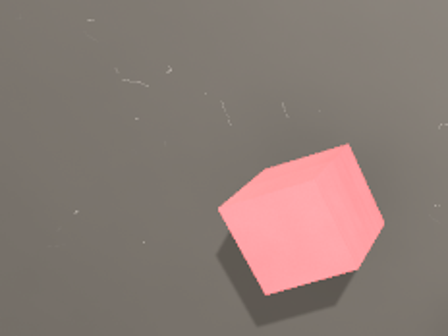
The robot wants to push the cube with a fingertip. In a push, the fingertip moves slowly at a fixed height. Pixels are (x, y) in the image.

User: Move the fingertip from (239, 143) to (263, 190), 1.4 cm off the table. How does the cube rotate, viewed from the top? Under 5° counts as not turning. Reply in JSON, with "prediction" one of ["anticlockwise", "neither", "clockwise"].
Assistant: {"prediction": "anticlockwise"}
